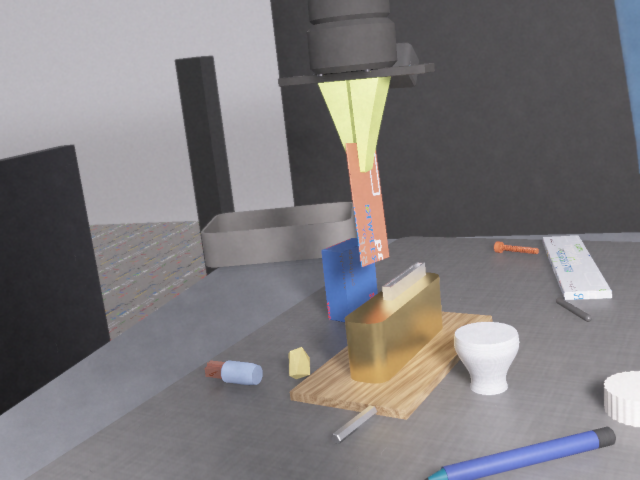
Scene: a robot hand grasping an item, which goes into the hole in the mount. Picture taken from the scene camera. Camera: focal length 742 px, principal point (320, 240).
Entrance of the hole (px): (404, 274)
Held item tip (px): (376, 261)
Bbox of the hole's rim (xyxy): [385, 262, 421, 286]
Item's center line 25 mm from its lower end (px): (371, 227)
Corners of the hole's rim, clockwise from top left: (385, 286), (417, 262), (421, 263), (389, 286)
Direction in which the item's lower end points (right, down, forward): [0.13, 0.99, 0.05]
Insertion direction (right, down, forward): [0.11, 0.97, 0.24]
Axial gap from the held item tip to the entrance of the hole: 0.0087 m
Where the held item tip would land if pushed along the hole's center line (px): (377, 273)

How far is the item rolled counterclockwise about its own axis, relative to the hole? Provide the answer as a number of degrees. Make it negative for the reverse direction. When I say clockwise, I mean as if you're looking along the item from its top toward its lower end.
+6

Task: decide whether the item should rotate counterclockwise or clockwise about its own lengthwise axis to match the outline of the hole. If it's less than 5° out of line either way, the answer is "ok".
Clockwise

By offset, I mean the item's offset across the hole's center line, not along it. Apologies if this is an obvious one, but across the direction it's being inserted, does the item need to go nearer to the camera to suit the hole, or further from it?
nearer

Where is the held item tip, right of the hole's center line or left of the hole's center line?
Left

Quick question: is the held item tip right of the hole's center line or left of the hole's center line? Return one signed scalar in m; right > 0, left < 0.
-0.0195

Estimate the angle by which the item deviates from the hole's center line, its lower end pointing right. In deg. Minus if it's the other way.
+2

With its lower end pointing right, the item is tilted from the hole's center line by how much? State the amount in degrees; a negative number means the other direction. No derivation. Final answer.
+2

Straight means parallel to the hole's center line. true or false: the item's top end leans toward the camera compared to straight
false
